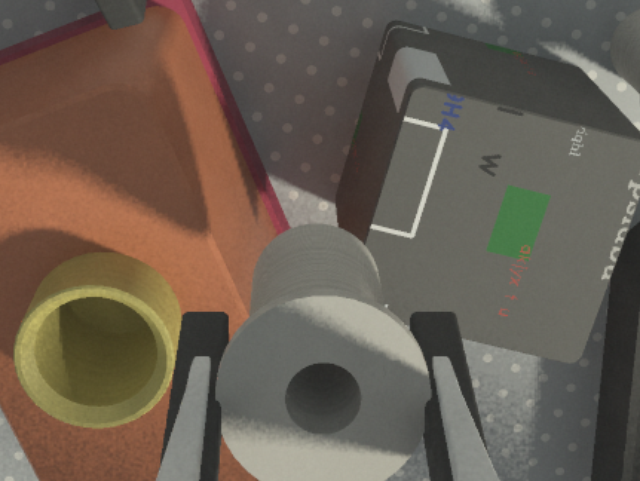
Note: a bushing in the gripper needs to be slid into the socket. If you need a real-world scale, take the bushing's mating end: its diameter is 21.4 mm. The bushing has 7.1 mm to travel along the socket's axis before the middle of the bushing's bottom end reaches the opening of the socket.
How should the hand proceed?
Swing the bushing's rear end 5 degrees farther from the camera, pivoting on its leading end. Move the bushing 36.0 mm left and 24.9 mm farther from the camera. Then guide it straight in.

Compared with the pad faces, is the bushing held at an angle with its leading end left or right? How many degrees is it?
0 degrees
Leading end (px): x=315, y=284
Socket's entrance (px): x=93, y=359
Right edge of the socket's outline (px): x=155, y=367
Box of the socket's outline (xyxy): [31, 303, 155, 413]
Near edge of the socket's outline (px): x=100, y=303
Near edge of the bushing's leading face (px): x=326, y=224
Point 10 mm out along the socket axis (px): x=81, y=396
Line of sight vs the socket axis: 37 degrees
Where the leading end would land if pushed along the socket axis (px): x=314, y=262
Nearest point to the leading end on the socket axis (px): x=85, y=385
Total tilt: 5 degrees
